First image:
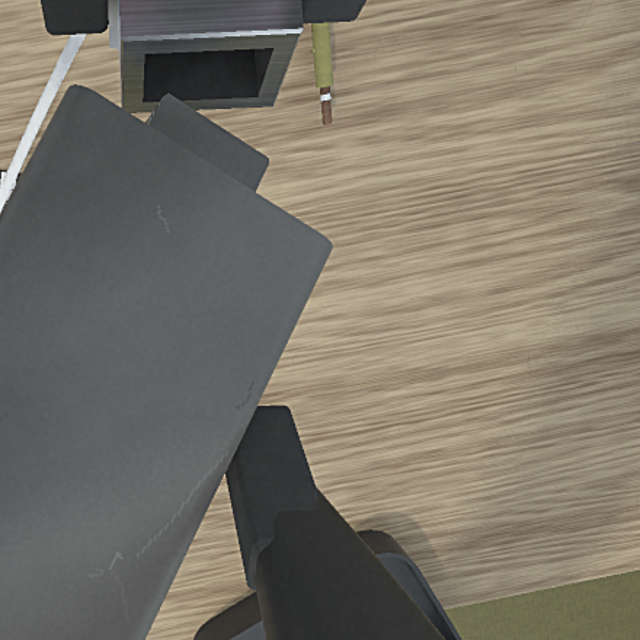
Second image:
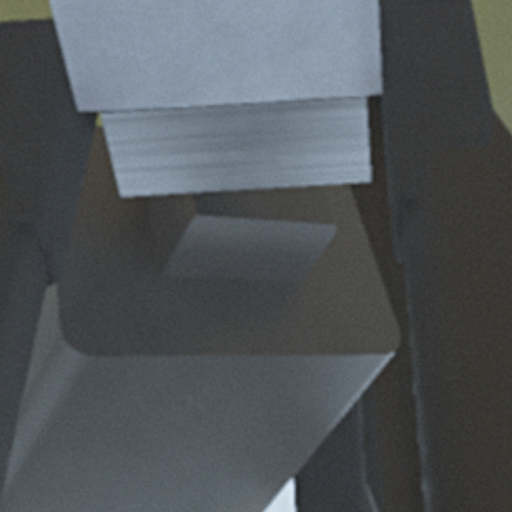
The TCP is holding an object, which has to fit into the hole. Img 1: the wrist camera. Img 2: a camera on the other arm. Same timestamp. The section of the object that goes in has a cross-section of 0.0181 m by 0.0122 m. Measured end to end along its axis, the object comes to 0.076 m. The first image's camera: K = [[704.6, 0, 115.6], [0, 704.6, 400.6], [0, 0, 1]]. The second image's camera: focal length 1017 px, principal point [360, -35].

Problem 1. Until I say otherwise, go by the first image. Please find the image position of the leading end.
[205, 140]
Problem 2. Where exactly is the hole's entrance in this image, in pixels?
[204, 76]
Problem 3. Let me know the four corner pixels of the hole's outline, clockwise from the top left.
[144, 53], [274, 47], [257, 97], [142, 102]
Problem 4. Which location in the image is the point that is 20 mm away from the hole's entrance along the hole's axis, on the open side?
[212, 202]
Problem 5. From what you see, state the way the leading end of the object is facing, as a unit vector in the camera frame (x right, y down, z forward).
[0.45, -0.89, 0.10]
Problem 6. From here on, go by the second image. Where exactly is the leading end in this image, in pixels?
[258, 179]
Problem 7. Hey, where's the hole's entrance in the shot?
[251, 127]
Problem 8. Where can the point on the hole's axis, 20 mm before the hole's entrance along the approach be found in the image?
[268, 251]
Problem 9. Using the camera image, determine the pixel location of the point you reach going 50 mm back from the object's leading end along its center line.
[117, 412]
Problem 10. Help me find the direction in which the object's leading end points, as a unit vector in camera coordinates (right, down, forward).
[0.44, -0.75, -0.49]
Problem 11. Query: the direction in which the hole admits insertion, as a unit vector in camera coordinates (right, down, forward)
[-0.05, -0.84, -0.55]
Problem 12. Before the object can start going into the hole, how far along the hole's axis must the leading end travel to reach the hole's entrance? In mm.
9.4 mm
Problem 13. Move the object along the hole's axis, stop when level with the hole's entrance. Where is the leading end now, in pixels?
[249, 118]
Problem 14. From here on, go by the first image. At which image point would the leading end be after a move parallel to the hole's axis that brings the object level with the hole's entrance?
[201, 82]
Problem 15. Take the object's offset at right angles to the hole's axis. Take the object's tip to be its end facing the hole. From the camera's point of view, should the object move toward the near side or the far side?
Toward the near side.
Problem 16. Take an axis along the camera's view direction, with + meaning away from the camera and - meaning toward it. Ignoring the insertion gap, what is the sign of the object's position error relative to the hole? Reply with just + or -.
+
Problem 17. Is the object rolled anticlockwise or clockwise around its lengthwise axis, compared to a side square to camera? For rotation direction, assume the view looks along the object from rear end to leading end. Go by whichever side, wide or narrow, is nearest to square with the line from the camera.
Clockwise
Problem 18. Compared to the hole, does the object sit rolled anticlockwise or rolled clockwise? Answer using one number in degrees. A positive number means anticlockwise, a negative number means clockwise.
-16
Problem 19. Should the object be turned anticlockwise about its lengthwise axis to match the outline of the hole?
Yes
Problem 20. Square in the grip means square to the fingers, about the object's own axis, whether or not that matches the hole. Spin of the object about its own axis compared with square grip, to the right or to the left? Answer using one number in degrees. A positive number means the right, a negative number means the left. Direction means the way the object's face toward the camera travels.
16
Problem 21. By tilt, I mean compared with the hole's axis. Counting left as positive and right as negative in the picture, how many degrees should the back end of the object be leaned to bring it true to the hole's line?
-29°
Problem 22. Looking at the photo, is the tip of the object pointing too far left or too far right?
It's pointing too far right.
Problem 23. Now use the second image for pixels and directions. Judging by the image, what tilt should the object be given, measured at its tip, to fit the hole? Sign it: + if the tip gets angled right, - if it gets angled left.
-28°
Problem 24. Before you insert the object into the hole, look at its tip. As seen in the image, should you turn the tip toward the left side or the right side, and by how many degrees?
The left side, 28 degrees
